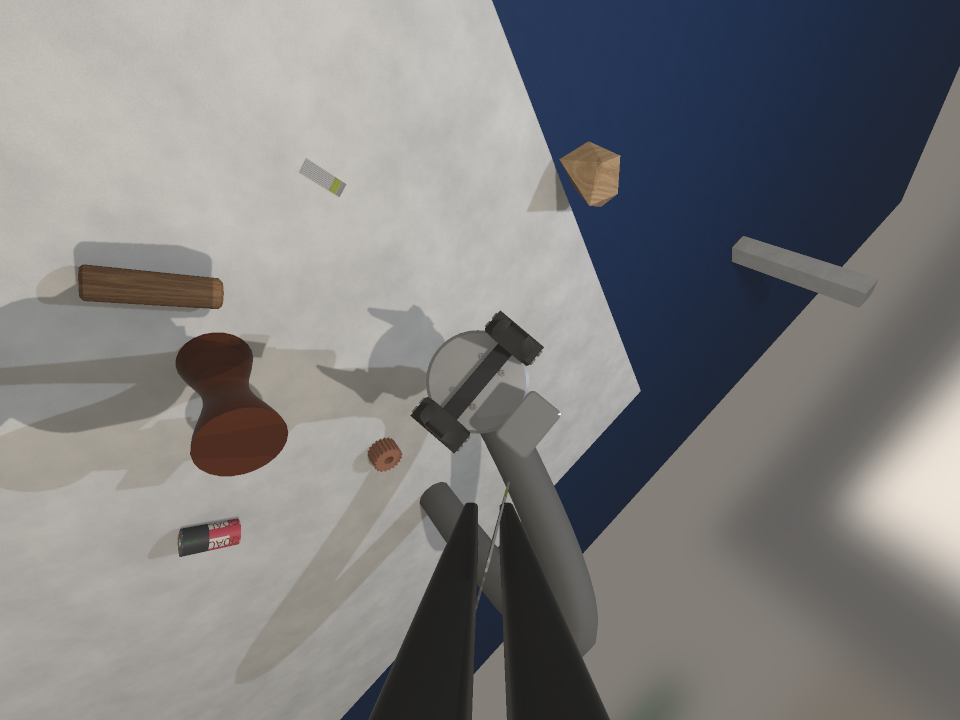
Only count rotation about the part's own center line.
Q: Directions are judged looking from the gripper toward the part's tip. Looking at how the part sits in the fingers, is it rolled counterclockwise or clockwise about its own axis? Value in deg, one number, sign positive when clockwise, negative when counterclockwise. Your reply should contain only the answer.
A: +15
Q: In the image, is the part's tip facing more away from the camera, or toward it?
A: Away
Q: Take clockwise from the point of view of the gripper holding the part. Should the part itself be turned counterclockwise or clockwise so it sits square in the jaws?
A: Counterclockwise
